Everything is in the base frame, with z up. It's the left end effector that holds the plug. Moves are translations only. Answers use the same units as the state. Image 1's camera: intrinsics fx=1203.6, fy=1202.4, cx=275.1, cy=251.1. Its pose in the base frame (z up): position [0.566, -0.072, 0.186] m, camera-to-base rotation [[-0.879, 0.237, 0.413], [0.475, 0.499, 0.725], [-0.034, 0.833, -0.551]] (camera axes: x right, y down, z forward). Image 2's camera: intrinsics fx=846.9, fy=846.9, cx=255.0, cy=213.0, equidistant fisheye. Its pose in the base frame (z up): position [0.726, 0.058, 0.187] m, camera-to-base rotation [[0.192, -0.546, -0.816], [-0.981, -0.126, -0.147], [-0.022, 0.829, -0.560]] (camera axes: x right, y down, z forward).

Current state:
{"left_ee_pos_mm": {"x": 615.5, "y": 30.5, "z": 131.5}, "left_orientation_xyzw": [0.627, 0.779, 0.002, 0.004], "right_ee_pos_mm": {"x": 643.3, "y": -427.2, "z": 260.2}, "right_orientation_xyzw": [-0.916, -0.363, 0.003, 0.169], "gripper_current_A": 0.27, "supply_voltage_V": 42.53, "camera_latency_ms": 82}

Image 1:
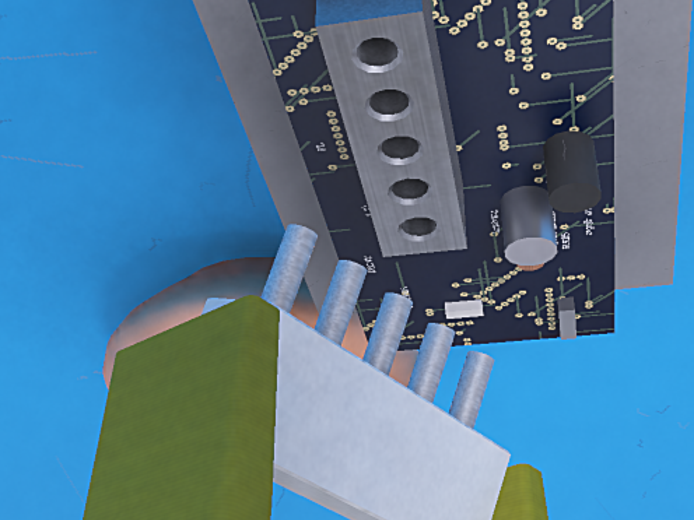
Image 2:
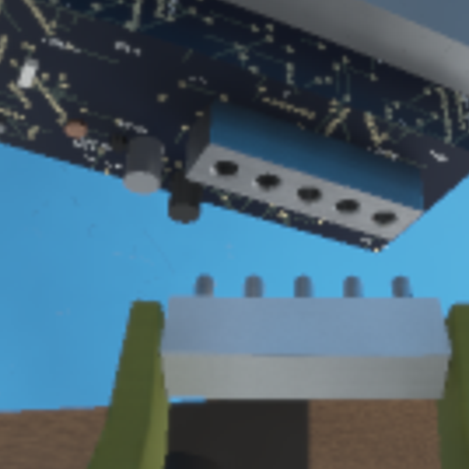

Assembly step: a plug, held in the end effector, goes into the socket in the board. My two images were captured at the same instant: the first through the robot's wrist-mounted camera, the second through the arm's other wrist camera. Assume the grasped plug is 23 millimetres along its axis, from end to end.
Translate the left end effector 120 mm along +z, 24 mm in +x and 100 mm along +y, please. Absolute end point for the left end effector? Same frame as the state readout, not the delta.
{"x": 639.5, "y": 130.5, "z": 251.5}
